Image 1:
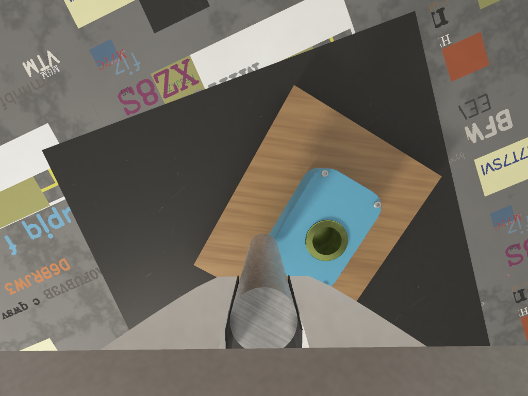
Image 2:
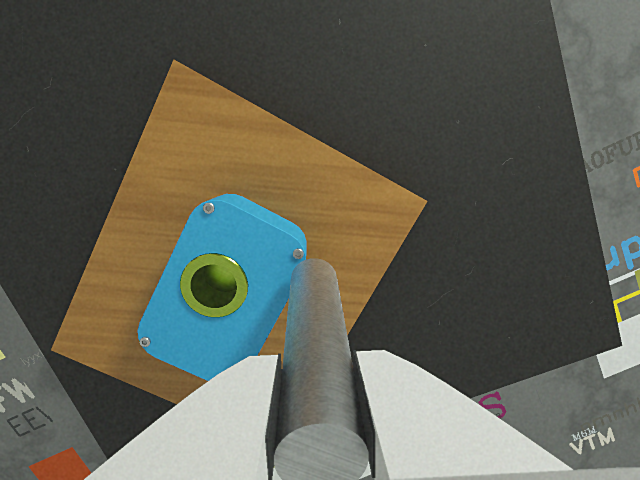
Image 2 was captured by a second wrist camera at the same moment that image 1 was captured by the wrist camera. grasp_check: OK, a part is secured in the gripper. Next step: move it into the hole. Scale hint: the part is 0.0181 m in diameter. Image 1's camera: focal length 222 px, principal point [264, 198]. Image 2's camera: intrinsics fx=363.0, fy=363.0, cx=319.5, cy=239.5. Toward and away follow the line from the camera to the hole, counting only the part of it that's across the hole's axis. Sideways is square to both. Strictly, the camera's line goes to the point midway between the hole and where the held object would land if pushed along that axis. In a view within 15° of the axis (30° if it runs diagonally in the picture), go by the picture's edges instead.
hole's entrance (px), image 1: [327, 241]
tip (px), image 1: [263, 248]
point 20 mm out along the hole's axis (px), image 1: [337, 253]
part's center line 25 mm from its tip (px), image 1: [263, 260]
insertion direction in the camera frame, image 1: [-0.01, -0.14, 0.99]
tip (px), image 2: [313, 279]
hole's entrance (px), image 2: [213, 286]
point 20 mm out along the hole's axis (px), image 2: [198, 306]
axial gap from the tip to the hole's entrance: 4 mm
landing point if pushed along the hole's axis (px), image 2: [313, 276]
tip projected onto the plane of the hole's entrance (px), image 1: [263, 245]
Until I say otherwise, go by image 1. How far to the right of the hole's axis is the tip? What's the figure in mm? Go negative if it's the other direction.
-38
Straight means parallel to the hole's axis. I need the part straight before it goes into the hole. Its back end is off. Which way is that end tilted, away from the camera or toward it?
Toward the camera.
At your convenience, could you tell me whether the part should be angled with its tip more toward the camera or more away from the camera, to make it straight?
Toward
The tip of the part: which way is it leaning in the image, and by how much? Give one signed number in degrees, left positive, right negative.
2.6°
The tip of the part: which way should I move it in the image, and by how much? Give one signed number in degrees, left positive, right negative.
-2.6°
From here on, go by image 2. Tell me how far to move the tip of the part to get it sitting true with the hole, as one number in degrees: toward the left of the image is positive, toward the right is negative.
-2.9°
